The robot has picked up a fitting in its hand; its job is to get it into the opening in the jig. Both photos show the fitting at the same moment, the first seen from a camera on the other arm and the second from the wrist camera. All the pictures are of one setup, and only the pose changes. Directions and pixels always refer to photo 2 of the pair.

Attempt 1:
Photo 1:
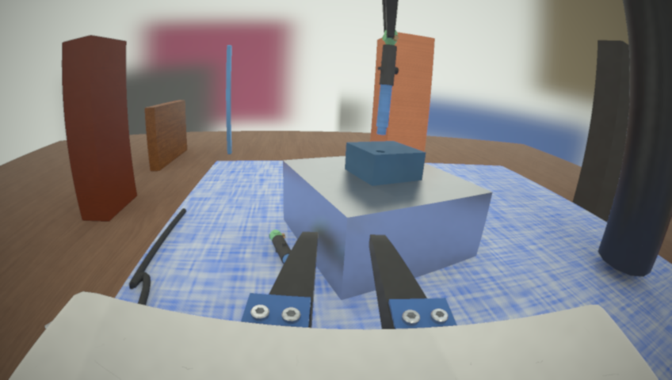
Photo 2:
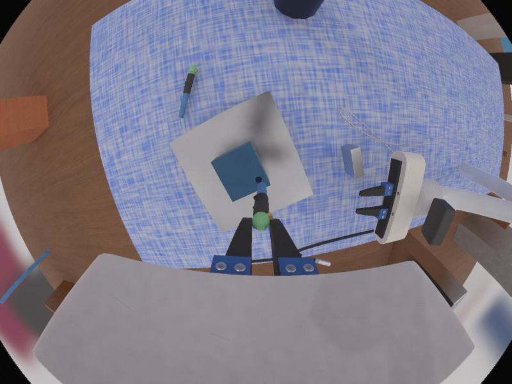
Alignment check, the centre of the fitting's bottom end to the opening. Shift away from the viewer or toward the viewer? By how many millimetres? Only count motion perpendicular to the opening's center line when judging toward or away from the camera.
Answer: Toward, 1.5 mm

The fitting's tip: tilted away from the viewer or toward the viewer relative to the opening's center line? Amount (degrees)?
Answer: Away, 2°
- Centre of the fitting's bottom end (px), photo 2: (262,185)
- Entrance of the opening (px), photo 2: (258,179)
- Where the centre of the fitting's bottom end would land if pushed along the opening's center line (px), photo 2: (261,180)
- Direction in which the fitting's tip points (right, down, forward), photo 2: [0.04, -0.33, 0.94]
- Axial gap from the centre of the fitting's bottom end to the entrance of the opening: 15.0 mm

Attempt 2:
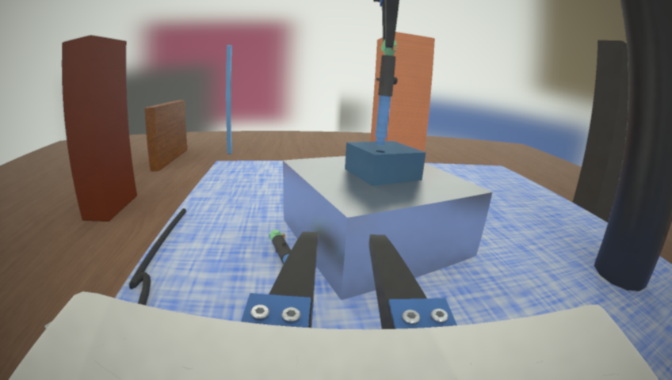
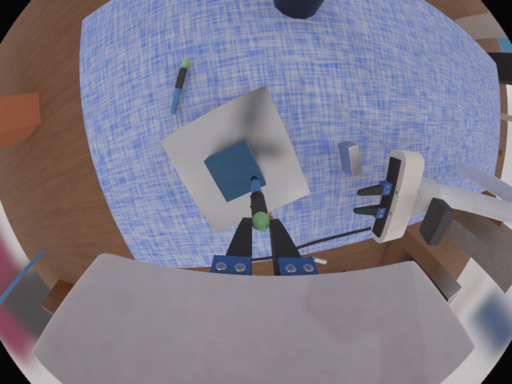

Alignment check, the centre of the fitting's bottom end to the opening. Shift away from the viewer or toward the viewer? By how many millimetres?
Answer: Toward, 1.1 mm

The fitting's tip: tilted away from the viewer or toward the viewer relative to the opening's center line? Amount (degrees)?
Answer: Away, 1°
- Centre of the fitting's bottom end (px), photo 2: (255,182)
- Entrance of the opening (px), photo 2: (254,179)
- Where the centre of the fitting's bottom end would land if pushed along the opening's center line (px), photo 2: (254,180)
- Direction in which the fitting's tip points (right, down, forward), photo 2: [-0.05, -0.37, 0.93]
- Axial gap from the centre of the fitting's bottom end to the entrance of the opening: 6.3 mm

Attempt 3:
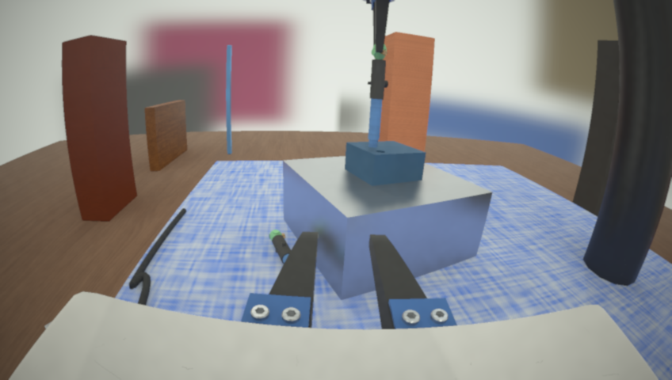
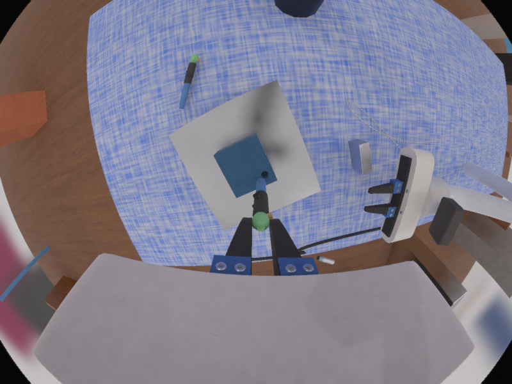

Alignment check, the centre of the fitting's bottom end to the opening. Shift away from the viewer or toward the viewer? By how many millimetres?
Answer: Toward, 5.4 mm

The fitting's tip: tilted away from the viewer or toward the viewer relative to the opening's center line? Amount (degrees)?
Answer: 0°
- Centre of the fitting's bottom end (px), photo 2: (261,180)
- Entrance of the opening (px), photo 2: (264,174)
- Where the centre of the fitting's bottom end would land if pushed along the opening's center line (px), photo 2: (261,180)
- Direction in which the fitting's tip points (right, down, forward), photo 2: [0.03, -0.38, 0.92]
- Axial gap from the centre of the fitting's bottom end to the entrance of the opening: 2.8 mm
